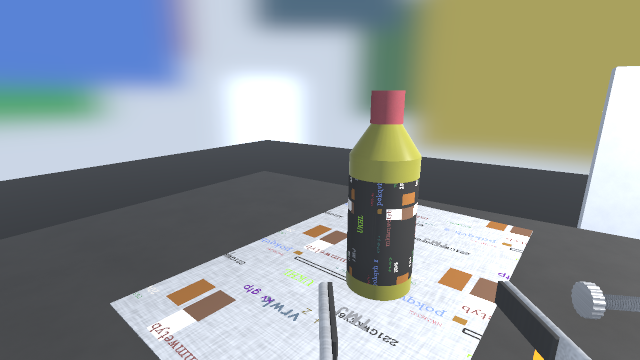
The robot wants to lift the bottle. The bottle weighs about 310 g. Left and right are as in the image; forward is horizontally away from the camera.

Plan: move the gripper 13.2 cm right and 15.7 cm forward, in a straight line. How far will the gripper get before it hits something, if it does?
All the way

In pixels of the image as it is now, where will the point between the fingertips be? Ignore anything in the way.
(514, 186)

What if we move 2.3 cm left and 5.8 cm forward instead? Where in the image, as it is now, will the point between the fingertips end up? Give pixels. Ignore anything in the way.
(346, 233)

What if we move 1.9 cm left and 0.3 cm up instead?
(369, 283)
